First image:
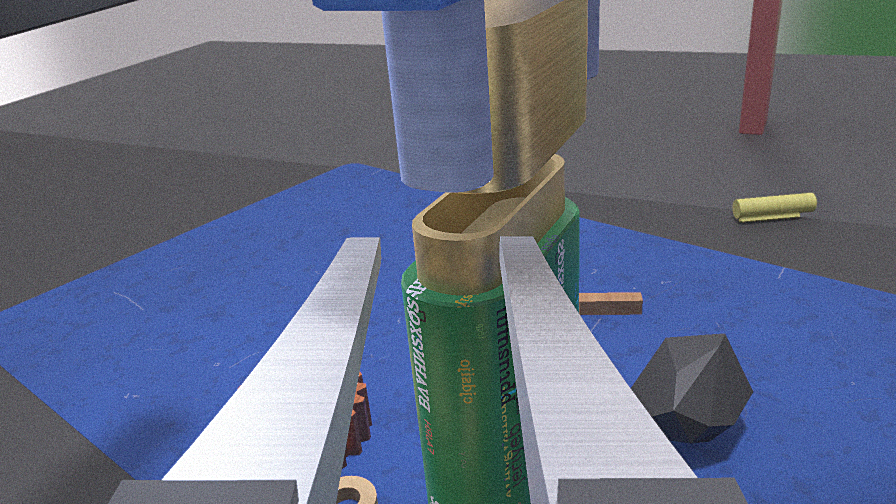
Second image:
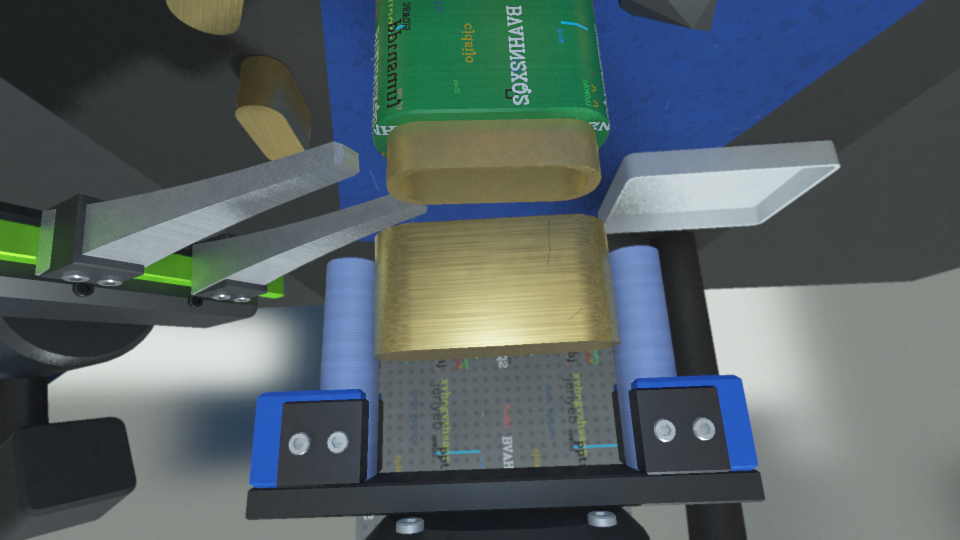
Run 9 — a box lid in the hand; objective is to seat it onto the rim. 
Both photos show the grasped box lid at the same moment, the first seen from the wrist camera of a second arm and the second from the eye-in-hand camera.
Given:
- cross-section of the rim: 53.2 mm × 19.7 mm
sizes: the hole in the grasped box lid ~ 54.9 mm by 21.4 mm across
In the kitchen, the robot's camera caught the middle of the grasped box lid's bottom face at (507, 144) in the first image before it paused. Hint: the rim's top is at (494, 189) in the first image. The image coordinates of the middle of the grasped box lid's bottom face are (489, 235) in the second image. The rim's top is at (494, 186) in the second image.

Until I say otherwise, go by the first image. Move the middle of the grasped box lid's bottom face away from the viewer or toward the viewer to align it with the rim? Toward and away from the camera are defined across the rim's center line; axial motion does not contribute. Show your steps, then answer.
The first image: leading end at (507, 144), rim at (494, 189)
The second image: leading end at (489, 235), rim at (494, 186)
Let g be the gap along the axis, d the offset away from the first image's camera, and s the offset to the right in the first image
s ≈ 3.5 mm
In the first image it looks 9.4 mm out along the axis: 0.92 g + 0.38 d = 9.4
In the second image it looks -1.7 mm across the axis (right is positive): 0.94 d + 0.35 s = -1.7
Solving: g = 11.5 mm, d = -3.1 mm
Final answer: away
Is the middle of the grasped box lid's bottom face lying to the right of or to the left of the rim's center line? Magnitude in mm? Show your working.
Leading end at (507, 144), rim at (494, 189)
Gap along the axis ≈ 11.5 mm
Pushed straight on, it lands at (509, 193)
Its miss has a component of 15.7 px to the right
Scale that way ≈ 4.49 px/mm
Offset = 15.7 / 4.49 = 3.5 mm
Final answer: right, 3.5 mm
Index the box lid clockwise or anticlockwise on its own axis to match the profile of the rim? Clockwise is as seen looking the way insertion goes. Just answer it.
clockwise
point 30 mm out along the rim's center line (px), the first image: (487, 54)
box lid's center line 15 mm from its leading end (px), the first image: (505, 74)
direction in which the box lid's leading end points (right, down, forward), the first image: [0.07, 0.89, 0.45]
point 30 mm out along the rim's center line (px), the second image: (500, 303)
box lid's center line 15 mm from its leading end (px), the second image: (493, 293)
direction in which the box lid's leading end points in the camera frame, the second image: [-0.05, -0.96, 0.28]
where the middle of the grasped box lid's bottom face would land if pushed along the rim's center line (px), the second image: (487, 194)
